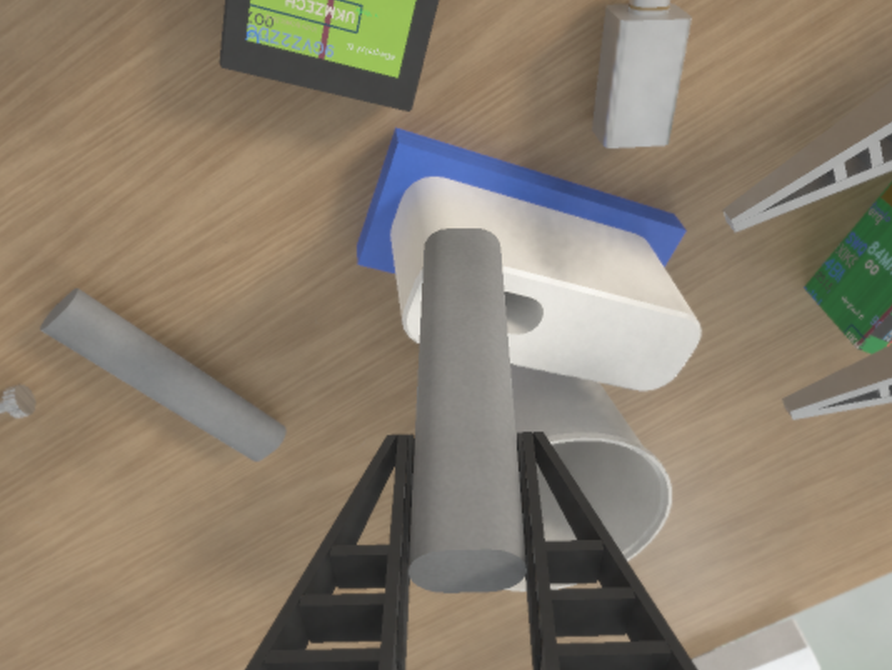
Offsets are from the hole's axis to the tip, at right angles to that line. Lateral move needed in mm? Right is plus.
6.0 mm

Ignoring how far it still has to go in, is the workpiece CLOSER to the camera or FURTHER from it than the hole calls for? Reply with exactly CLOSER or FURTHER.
CLOSER

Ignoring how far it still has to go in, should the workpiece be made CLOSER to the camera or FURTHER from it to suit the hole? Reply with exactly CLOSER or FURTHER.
FURTHER

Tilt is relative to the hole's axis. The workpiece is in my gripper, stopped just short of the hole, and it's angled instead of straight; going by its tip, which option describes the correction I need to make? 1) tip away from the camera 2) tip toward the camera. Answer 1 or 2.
1

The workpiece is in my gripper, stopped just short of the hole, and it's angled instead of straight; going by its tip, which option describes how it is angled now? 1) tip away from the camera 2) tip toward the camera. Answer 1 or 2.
2

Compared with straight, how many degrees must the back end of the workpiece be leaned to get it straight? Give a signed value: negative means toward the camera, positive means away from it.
-2°

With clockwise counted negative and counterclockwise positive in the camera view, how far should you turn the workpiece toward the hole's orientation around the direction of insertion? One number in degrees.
-22°

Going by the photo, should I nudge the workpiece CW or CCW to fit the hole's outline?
Nudge it 22° CW.

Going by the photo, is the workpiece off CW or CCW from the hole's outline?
It's off 22° CCW.

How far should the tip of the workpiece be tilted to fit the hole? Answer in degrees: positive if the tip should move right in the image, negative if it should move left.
-8°
